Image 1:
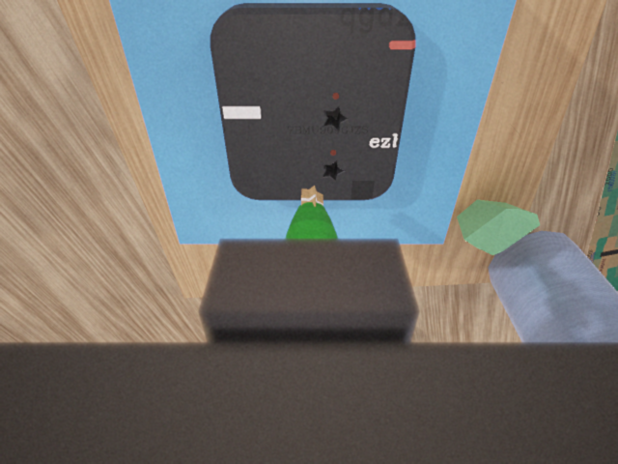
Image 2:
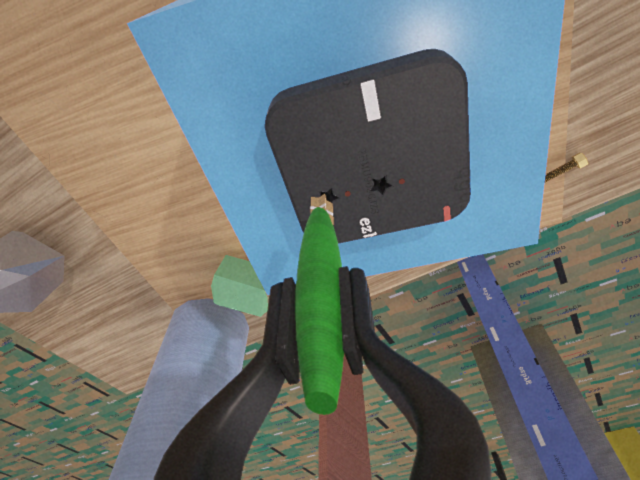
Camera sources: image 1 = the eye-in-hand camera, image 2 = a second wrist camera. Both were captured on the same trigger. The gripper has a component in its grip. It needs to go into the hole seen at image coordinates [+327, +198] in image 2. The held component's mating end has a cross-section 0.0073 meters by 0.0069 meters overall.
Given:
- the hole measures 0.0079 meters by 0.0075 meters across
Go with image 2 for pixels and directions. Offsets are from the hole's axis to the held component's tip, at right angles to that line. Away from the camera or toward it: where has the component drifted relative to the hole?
Toward it

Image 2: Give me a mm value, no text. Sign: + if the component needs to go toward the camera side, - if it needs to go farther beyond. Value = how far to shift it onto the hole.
-7.3

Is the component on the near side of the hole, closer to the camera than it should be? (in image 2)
Yes

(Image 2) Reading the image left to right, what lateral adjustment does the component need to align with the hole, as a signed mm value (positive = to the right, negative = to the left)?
+2.4 mm
